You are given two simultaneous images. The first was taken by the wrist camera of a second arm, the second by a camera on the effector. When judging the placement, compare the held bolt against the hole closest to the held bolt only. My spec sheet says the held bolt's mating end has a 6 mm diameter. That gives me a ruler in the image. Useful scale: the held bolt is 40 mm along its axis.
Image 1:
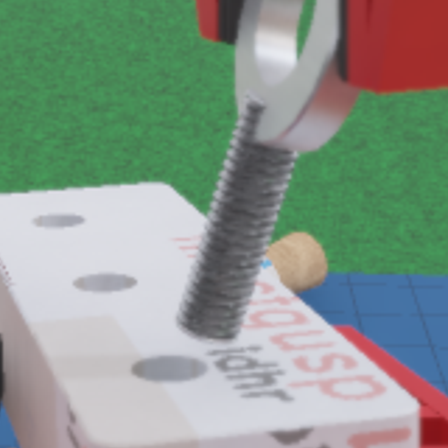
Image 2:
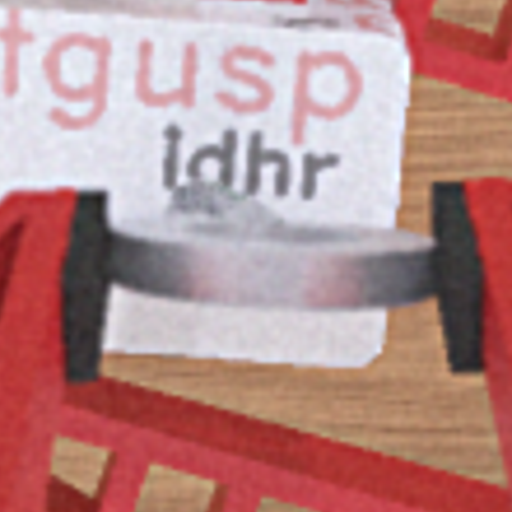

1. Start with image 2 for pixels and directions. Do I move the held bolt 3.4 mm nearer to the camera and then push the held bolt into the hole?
No. That move goes the wrong way. Tilt the held bolt's back end 9° to the left and 15° further from the camera, pivoting on its tip. Move the held bolt 3.4 mm further from the camera. Then guide it straight in.
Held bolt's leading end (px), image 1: [205, 330]
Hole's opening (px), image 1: [169, 368]
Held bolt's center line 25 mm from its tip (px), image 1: [291, 62]
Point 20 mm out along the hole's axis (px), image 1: [165, 145]
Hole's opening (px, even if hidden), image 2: [201, 241]
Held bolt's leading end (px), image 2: [201, 214]
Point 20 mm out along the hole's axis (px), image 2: [195, 344]
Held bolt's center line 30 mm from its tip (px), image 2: [274, 262]
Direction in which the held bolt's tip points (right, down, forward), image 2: [-0.18, 0.02, 0.98]
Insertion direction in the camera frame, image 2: [0.00, -0.23, 0.97]
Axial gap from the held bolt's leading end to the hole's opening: 3.2 mm
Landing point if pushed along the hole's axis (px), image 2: [202, 200]
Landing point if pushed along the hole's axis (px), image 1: [206, 364]
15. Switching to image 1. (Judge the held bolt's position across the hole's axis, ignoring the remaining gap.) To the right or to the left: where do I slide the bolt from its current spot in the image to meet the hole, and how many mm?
To the left, 3.2 mm
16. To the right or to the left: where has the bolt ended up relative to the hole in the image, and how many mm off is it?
To the right, 3.2 mm
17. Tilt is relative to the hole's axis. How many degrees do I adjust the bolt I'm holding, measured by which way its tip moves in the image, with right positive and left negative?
17°
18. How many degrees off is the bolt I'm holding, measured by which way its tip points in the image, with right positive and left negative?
-17°
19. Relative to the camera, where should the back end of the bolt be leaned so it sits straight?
Away from the camera
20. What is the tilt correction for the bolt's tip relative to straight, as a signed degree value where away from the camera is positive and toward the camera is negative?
-5°
